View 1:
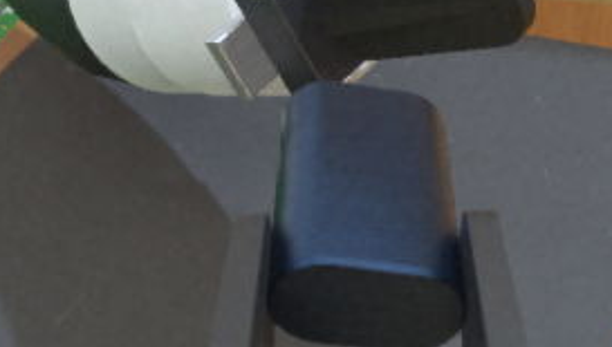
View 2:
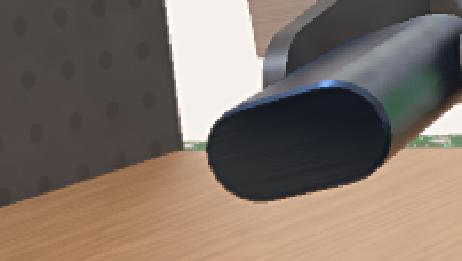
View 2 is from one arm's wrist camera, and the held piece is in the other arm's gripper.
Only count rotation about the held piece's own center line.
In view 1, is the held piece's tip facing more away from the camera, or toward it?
Away

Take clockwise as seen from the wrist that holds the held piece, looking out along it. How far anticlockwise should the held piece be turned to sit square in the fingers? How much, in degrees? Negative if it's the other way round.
10

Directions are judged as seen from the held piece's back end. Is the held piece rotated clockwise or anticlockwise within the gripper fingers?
Clockwise

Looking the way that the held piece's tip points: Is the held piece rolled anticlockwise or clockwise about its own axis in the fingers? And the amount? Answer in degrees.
Clockwise, 10°
